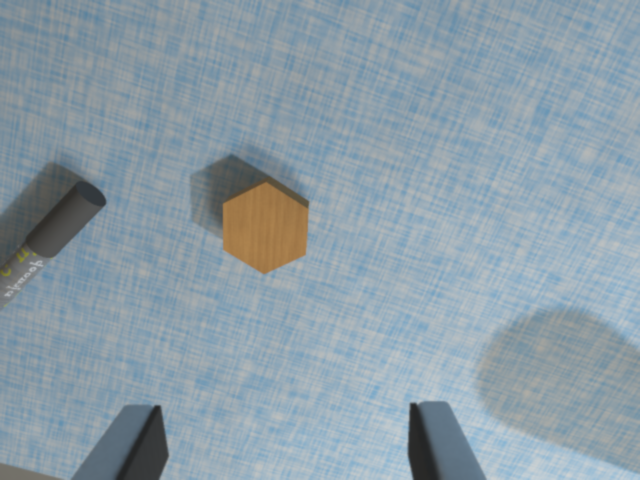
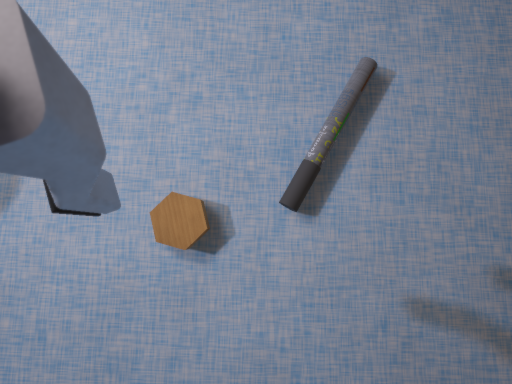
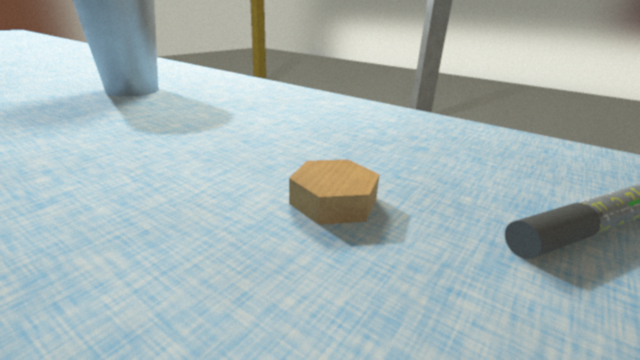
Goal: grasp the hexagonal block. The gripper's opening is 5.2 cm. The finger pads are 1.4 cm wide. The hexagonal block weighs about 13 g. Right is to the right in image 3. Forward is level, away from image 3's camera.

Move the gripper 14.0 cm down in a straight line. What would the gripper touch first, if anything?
The hexagonal block
